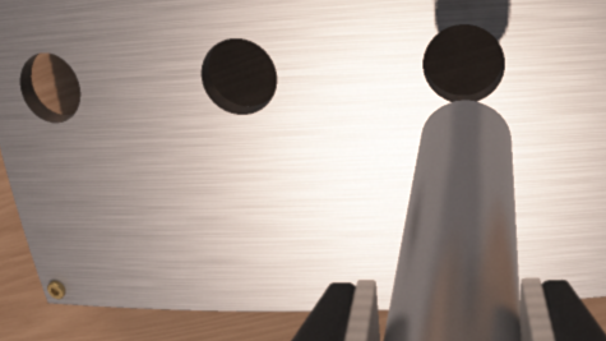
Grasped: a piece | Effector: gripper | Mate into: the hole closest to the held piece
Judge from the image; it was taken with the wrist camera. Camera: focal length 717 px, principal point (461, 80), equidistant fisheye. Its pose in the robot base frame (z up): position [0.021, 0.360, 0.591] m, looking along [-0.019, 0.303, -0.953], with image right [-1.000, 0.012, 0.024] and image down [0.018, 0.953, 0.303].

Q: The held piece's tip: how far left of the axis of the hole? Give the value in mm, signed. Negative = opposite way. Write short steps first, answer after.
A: Tip at (466, 141), hole at (463, 64)
Gap along the axis ≈ 34.1 mm
Pushed straight in, it lands at (461, 80)
Its miss has a component of 3.9 px left
Scale that way ≈ 4.69 px/mm
Offset = 3.9 / 4.69 = 0.8 mm
Answer: +0.8

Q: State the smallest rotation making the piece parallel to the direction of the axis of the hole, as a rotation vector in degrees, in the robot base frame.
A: [6, -3, 0]

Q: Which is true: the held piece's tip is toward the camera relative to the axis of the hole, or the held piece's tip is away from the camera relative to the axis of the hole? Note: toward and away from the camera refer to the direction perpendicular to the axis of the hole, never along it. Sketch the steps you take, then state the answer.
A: Tip at (466, 141), hole at (463, 64)
Gap along the axis ≈ 34.1 mm
Pushed straight in, it lands at (461, 80)
Its miss has a component of 15.5 px away from the camera
Scale that way ≈ 4.49 px/mm
Offset = 15.5 / 4.49 = 3.5 mm
Answer: away

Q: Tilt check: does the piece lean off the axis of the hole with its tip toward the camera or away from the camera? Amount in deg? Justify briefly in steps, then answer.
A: Tip at (466, 141)
30 mm back along its center line: (459, 248)
If it were straight, that would be at (472, 229)
The difference has a component of 19.0 px away from the camera
At about 6.51 px/mm, that's 19.0 / 6.51 = 2.9 mm
Its tail end leans asin(2.9 / 30) = 6° that way, so its tip points toward the camera
Answer: toward, 6°

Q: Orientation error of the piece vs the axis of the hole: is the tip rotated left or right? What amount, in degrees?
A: right, 4°

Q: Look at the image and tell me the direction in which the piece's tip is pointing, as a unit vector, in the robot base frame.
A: [-0.06, -0.10, -0.99]

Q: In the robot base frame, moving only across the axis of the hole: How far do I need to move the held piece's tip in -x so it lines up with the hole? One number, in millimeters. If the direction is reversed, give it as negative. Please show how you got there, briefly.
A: Move right ≈ 0.8 mm, along [-1.00, -0.07, 0.00]
Move away from the camera ≈ -3.4 mm, along [-0.07, 1.00, 0.00]
x: 0.8 × -1.0 + -3.4 × -0.07 = -0.6 mm
Answer: +0.6
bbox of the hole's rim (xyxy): [422, 24, 505, 103]
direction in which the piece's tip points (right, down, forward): [0.04, -0.40, 0.92]
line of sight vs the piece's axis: 28°
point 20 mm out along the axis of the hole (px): (466, 95)
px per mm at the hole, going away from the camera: 4.5
